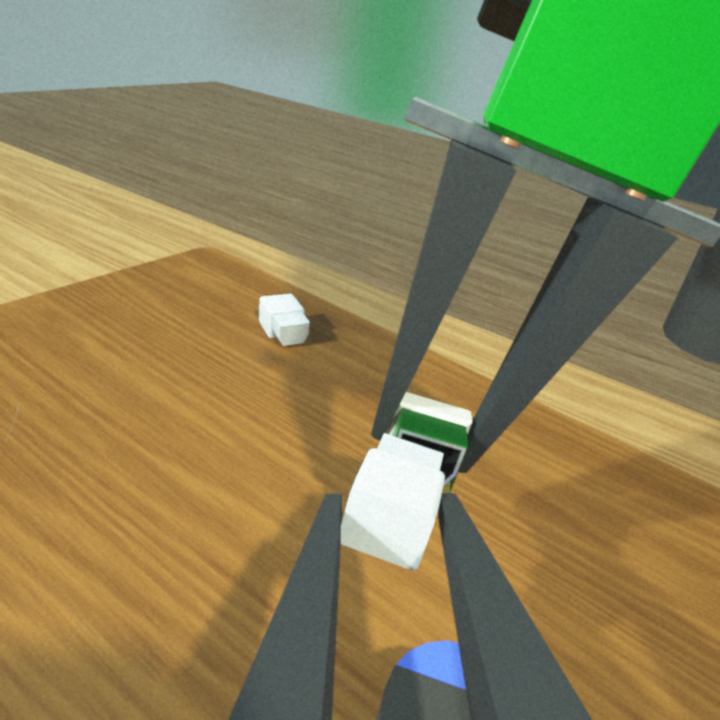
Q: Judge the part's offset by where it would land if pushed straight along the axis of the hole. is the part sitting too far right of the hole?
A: no

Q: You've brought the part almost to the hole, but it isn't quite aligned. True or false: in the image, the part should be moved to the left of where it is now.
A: False

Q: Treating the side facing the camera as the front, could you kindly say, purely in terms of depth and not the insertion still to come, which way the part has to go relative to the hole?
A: Toward the back

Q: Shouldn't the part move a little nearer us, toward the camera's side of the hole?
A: No

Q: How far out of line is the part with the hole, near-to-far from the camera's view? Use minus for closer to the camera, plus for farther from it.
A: -1.0 mm

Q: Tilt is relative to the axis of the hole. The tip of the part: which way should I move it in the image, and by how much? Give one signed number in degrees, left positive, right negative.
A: 7°

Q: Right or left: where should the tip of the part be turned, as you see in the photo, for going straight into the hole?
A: left

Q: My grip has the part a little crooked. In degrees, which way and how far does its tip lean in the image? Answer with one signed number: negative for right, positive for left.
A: -7°
